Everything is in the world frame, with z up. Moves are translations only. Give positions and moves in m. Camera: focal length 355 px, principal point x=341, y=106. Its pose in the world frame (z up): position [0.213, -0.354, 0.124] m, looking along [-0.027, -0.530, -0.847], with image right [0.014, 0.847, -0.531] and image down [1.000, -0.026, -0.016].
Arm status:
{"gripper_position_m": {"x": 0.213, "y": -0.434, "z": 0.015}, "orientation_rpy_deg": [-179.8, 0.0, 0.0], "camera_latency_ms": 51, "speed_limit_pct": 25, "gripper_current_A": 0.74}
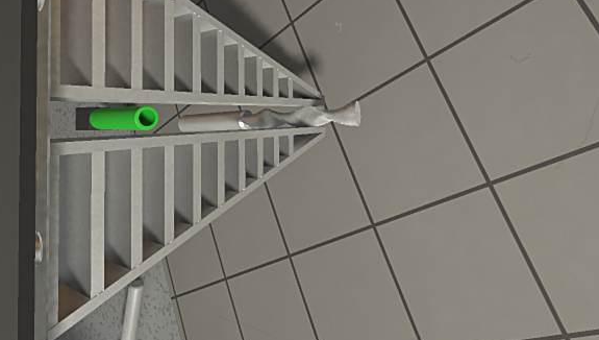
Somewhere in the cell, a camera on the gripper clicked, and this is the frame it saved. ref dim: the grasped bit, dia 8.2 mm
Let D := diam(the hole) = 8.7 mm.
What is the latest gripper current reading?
0.74 A

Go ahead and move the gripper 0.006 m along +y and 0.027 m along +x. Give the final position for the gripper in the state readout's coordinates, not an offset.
{"x": 0.240, "y": -0.428, "z": 0.015}

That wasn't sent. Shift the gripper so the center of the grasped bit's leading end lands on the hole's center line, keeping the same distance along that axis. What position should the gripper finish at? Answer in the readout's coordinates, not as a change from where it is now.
{"x": 0.210, "y": -0.434, "z": 0.015}
